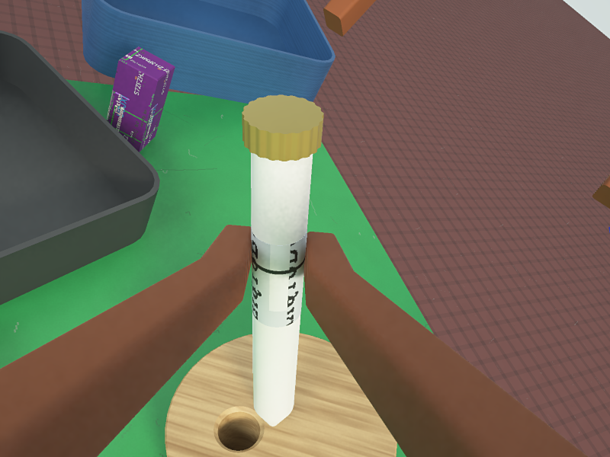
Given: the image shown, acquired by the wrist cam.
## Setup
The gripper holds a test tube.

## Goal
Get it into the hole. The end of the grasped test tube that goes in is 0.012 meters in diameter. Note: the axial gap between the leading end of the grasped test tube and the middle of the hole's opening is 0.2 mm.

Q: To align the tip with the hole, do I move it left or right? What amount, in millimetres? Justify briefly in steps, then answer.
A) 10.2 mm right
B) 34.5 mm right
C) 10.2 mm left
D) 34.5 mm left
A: Tip at (272, 421), hole at (239, 428)
Gap along the axis ≈ 0.2 mm
Pushed straight in, it lands at (272, 422)
Its miss has a component of 33.3 px right
Scale that way ≈ 3.26 px/mm
Offset = 33.3 / 3.26 = 10.2 mm
=> C
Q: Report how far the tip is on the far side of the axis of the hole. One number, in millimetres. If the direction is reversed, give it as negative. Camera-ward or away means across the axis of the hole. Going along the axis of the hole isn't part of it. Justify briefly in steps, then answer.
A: Tip at (272, 421), hole at (239, 428)
Gap along the axis ≈ 0.2 mm
Pushed straight in, it lands at (272, 422)
Its miss has a component of 7.8 px away from the camera
Scale that way ≈ 2.98 px/mm
Offset = 7.8 / 2.98 = 2.6 mm
=> 2.6
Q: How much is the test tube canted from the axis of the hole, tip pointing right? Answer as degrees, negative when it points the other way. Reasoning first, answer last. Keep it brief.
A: Tip at (272, 421)
50 mm back along its center line: (276, 314)
If it were straight, that would be at (284, 313)
The difference has a component of 7.4 px left
At about 3.99 px/mm, that's 7.4 / 3.99 = 1.9 mm
Its rear end leans asin(1.9 / 50) = 2° that way, so its tip points right
=> 2
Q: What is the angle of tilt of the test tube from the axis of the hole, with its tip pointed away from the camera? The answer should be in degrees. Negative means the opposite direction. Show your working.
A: Tip at (272, 421)
50 mm back along its center line: (276, 314)
If it were straight, that would be at (284, 313)
The difference has a component of 2.1 px towards the camera
At about 3.01 px/mm, that's 2.1 / 3.01 = 0.7 mm
Its rear end leans asin(0.7 / 50) = 1° that way, so its tip points away from the camera
=> 1
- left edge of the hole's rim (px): (217, 427)
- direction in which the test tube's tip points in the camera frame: [-0.05, 0.77, 0.64]
